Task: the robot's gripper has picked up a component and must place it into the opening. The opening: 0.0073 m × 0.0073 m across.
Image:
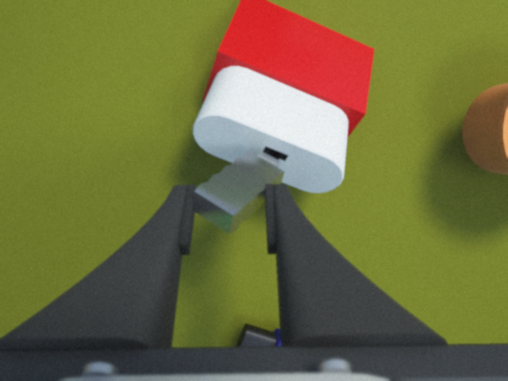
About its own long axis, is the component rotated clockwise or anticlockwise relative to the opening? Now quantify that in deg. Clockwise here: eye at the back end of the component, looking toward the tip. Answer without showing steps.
12° anticlockwise

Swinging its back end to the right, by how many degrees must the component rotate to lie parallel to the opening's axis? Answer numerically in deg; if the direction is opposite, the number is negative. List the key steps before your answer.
Tip at (272, 163)
20 mm back along its center line: (231, 196)
If it were straight, that would be at (258, 218)
The difference has a component of 30.9 px to the left
At about 3.88 px/mm, that's 30.9 / 3.88 = 8.0 mm
Its back end leans asin(8.0 / 20) = 24° that way, so its tip points to the right
Final answer: 24

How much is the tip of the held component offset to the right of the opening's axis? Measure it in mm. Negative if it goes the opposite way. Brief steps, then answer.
Tip at (272, 163), opening at (272, 158)
Gap along the axis ≈ 3.1 mm
Pushed straight in, it lands at (273, 155)
Its miss has a component of 0.6 px to the right
Scale that way ≈ 3.38 px/mm
Offset = 0.6 / 3.38 = 0.2 mm
Final answer: 0.2

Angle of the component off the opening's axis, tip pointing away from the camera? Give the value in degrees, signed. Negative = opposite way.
12

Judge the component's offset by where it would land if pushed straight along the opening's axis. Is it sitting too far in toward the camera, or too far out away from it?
Too far in toward the camera

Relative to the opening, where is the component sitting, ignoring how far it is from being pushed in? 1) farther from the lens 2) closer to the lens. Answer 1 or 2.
2
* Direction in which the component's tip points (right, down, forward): [0.54, -0.46, 0.70]
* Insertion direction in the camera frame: [0.20, -0.75, 0.63]
